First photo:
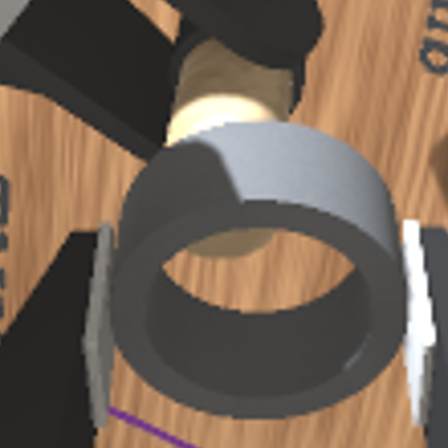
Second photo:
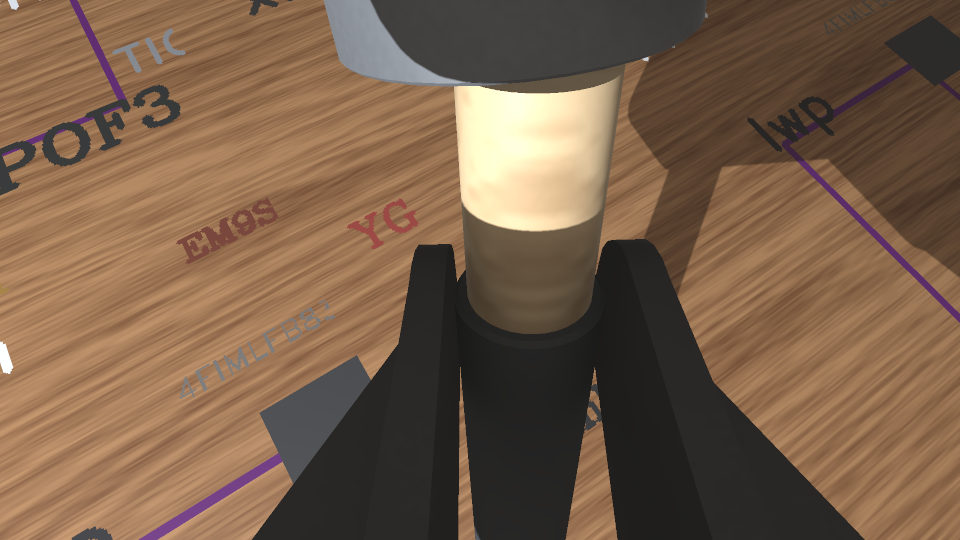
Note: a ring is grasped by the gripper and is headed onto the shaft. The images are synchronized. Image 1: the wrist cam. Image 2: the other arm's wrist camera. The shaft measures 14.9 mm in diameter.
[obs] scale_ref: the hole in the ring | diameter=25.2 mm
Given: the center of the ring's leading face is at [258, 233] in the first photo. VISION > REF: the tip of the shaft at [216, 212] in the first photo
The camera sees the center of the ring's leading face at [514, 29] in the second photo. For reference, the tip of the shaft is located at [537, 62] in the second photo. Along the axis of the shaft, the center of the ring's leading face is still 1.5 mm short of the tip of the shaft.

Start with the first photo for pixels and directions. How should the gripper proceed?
Swing the ring's rear end 4° left and 2° farther from the camera, pivoting on its leading end. Move the ring 5.1 mm left. Then slide it straight on.
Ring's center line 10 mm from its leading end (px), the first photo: [258, 290]
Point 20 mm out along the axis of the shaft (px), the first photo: [198, 335]
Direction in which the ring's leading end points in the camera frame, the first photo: [0.01, -0.62, 0.78]
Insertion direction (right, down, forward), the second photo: [0.03, 0.77, 0.63]
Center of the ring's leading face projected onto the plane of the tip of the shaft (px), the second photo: [514, 45]
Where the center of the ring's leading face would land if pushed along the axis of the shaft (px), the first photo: [259, 224]
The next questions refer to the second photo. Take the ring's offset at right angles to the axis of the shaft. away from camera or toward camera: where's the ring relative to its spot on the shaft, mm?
away from camera, 4.8 mm
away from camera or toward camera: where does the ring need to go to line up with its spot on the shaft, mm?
toward camera, 4.8 mm
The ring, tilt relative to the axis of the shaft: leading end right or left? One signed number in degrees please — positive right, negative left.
+5
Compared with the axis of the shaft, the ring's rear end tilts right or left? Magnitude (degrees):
Left, 5°
